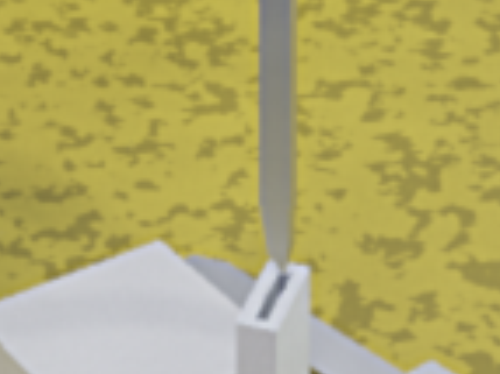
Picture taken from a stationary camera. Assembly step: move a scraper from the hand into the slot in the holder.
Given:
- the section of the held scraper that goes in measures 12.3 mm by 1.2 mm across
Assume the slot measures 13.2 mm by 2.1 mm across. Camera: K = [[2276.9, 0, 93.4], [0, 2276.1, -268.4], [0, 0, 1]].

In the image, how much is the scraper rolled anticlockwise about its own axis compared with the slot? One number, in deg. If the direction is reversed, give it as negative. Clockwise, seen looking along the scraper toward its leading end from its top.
40
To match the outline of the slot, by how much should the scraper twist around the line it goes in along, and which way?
Clockwise, 40°.
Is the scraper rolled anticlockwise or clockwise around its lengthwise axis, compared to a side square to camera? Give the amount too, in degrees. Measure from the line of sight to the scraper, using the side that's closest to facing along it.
23° anticlockwise
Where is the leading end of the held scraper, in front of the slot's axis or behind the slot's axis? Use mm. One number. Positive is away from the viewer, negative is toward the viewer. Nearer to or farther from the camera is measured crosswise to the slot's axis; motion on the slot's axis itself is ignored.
3.2
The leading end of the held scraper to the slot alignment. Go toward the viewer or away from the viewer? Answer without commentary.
Toward
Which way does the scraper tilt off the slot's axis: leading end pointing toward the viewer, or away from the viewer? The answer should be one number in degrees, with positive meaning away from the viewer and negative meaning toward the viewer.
0
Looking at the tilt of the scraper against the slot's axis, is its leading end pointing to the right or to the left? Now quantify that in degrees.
0°
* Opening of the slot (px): [273, 294]
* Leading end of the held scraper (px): [276, 263]
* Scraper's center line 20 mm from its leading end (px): [277, 153]
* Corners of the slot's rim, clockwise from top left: [279, 270], [291, 272], [267, 319], [254, 316]
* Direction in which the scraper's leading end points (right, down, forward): [0.03, 0.93, 0.36]
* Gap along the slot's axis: 3.6 mm
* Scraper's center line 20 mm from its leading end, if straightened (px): [277, 153]
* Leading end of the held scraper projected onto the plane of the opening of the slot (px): [276, 282]
